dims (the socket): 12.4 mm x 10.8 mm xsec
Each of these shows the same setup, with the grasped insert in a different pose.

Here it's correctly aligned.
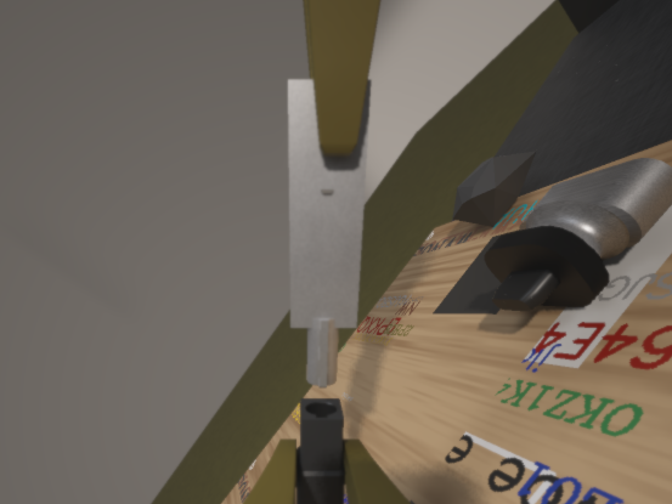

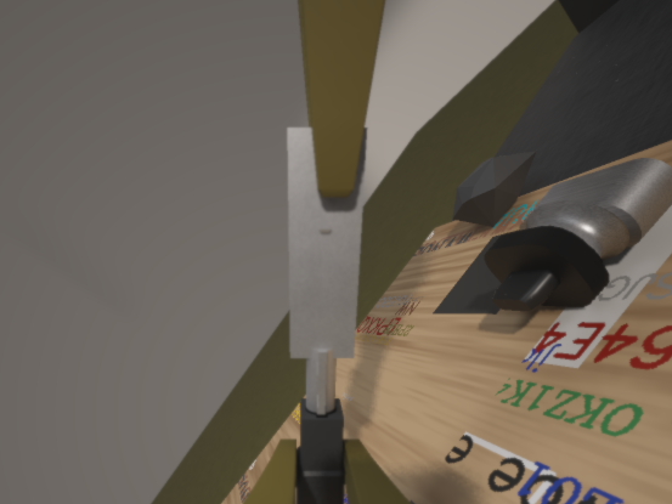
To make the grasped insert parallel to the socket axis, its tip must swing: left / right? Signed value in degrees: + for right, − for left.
0
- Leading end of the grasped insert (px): (320, 407)

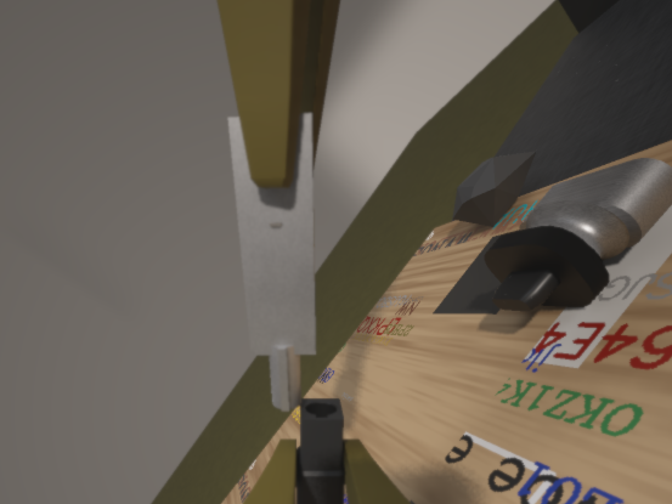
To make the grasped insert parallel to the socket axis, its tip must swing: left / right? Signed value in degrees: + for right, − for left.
-2
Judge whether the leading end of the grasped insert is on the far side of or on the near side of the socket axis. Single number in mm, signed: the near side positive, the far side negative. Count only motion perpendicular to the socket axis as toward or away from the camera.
1.0
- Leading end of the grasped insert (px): (287, 403)

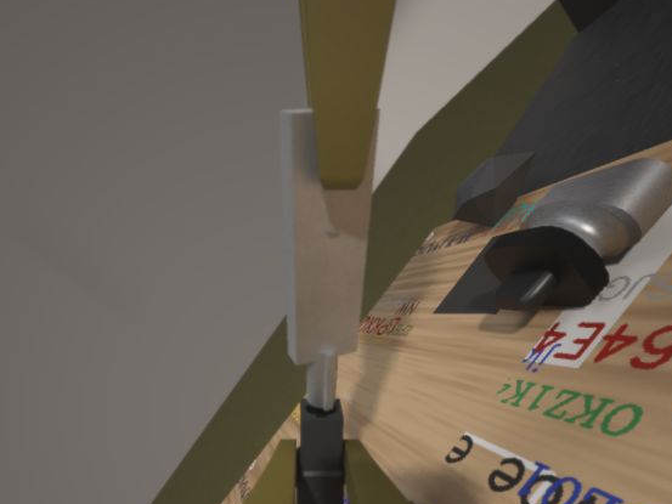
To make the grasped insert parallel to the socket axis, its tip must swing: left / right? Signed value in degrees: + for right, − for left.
0
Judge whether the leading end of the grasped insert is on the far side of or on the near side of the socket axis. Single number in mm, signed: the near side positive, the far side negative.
-0.1
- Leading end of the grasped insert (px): (321, 399)

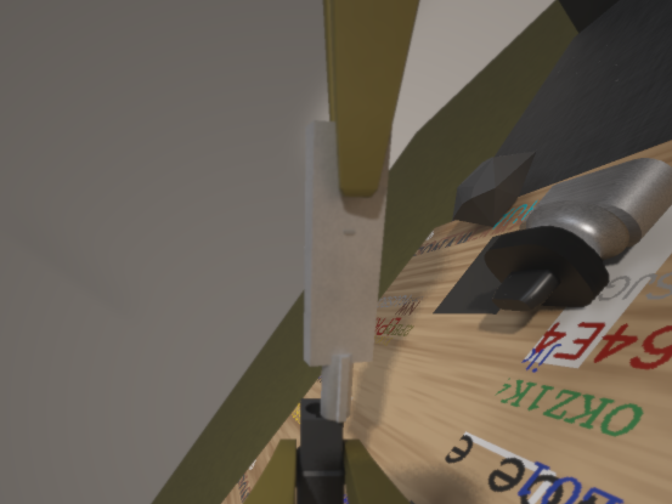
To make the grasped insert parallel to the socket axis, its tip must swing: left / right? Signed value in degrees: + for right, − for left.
0
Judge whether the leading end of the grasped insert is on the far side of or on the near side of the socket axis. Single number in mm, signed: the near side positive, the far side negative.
5.3
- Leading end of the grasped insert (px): (335, 414)

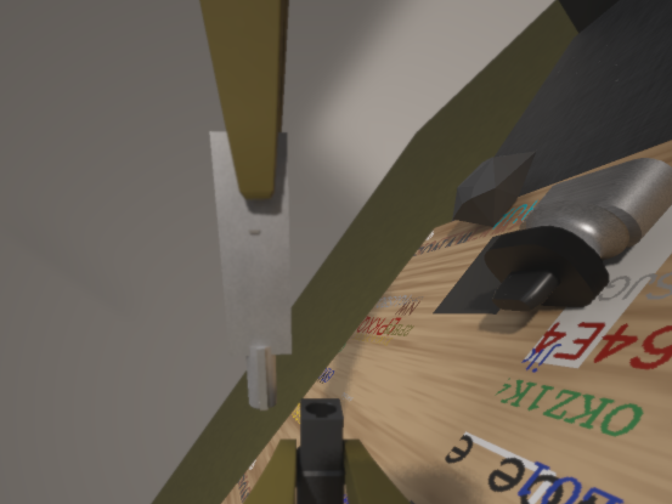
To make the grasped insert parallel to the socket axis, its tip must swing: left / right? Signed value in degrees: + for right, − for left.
-1
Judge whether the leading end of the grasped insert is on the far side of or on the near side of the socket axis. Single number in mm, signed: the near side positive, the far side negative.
-4.4
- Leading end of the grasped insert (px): (263, 403)

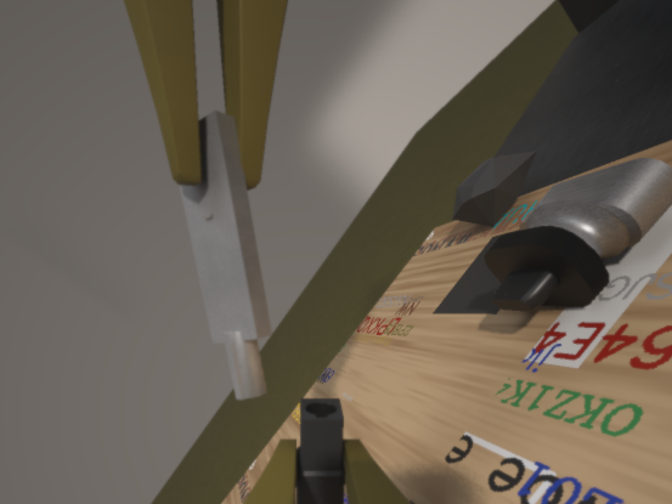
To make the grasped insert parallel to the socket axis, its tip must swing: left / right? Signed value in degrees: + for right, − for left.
-9
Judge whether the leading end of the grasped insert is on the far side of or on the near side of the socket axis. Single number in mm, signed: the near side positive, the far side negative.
0.0
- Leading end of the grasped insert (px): (252, 395)

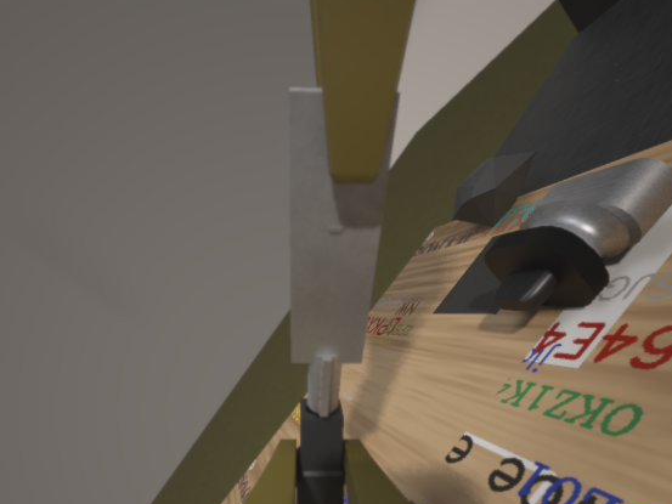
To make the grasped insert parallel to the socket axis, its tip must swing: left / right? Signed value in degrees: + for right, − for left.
2
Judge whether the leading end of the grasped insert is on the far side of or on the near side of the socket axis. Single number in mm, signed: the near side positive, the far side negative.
7.5
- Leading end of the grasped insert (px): (322, 403)
